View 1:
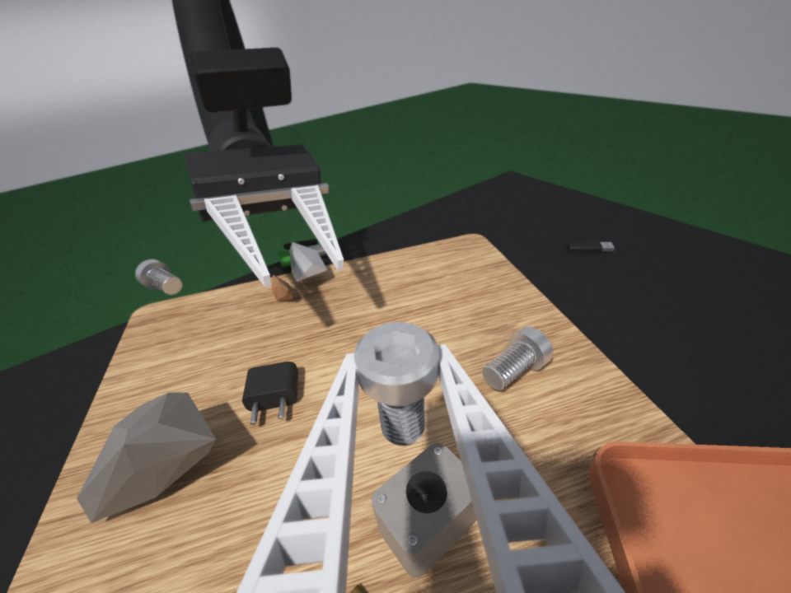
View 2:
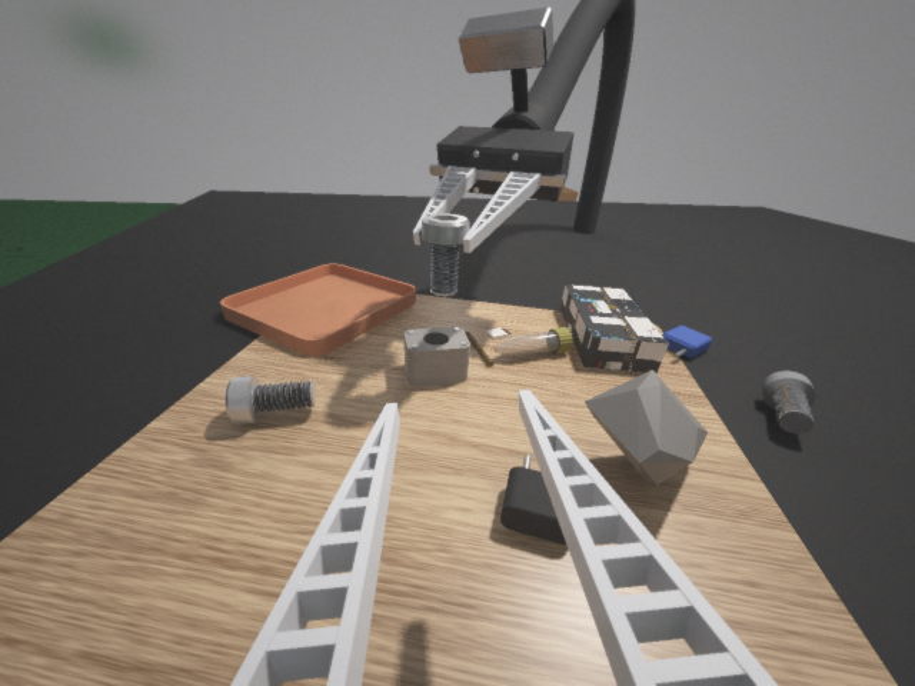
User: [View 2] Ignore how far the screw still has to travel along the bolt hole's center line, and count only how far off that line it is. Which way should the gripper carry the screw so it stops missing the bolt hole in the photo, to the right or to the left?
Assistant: It should carry it to the left.

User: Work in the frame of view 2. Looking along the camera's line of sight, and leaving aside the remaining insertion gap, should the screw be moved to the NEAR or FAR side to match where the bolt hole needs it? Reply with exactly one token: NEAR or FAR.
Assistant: FAR

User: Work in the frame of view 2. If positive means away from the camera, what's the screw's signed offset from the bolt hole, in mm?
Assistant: -10.7 mm

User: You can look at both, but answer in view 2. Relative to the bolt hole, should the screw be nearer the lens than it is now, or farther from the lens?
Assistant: Farther
